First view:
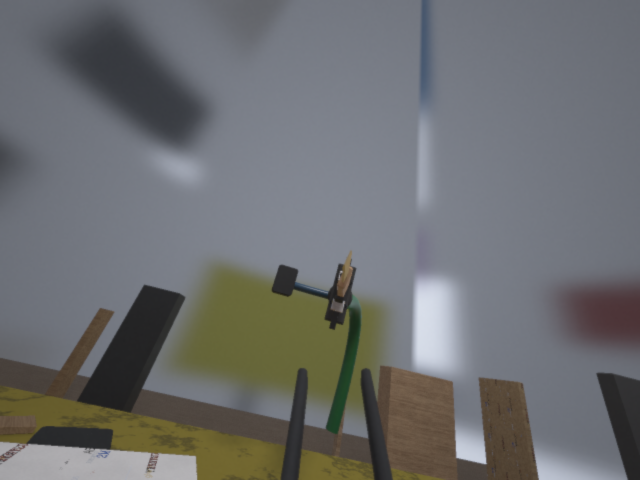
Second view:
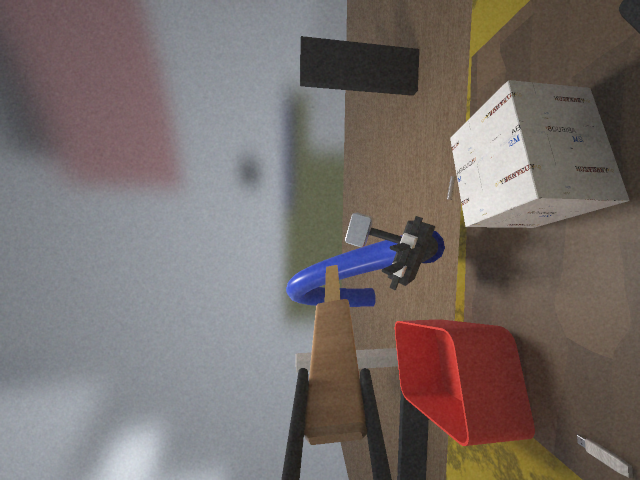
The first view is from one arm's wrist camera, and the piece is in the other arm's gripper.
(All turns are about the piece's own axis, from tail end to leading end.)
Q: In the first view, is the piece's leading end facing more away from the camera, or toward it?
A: Toward

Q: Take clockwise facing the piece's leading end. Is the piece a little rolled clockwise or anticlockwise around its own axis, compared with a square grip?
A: Clockwise

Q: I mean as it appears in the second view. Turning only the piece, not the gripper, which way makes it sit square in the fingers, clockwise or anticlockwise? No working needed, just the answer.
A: Clockwise
